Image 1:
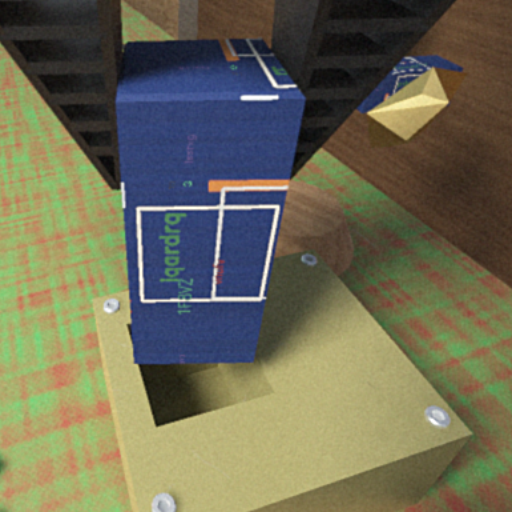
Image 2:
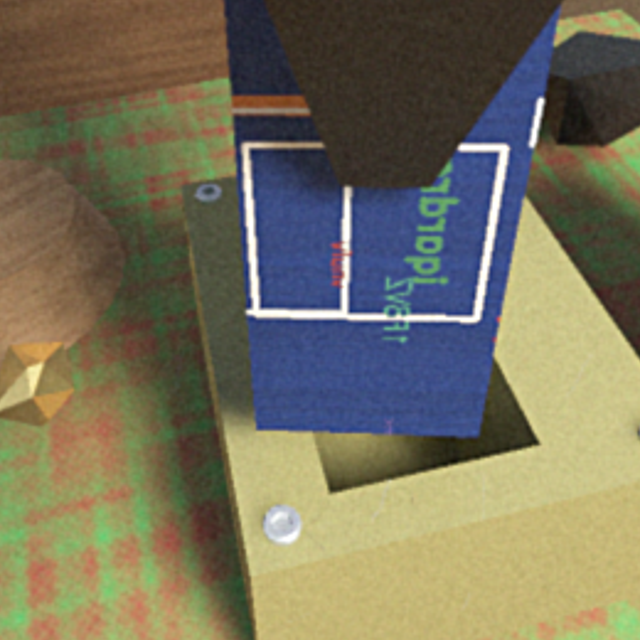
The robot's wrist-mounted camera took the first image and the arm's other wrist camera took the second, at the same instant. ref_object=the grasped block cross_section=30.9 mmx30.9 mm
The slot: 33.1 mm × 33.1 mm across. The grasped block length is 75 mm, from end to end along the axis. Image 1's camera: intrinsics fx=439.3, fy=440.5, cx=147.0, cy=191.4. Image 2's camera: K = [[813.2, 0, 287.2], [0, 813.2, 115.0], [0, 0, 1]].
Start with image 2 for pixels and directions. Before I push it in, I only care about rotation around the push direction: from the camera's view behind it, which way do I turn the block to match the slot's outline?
Counterclockwise
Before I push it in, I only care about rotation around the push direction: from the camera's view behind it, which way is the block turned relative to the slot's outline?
Clockwise
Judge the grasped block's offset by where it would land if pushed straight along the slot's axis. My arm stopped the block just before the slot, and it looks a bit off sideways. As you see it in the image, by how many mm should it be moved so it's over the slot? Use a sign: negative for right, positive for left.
-6.3 mm
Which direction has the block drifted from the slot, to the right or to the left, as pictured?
It has drifted to the left.
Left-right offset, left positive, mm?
6.3 mm
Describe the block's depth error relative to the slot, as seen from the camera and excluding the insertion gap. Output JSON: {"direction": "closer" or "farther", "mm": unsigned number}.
{"direction": "closer", "mm": 2.1}
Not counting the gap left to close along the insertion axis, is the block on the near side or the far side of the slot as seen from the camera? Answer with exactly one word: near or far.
near
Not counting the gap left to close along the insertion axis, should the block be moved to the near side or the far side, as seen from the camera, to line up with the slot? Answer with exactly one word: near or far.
far
